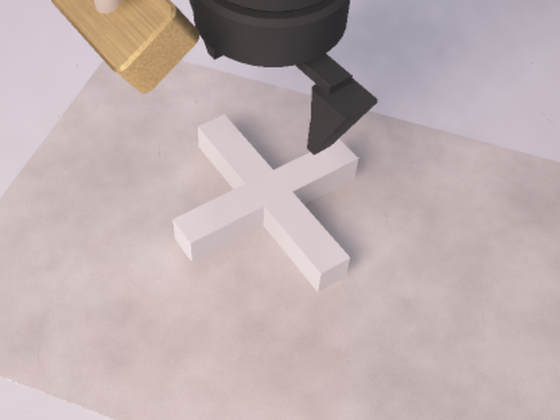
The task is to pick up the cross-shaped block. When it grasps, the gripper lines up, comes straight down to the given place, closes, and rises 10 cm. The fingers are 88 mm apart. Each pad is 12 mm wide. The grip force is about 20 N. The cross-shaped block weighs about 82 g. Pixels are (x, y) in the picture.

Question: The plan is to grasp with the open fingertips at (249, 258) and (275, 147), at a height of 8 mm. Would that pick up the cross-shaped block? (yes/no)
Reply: yes
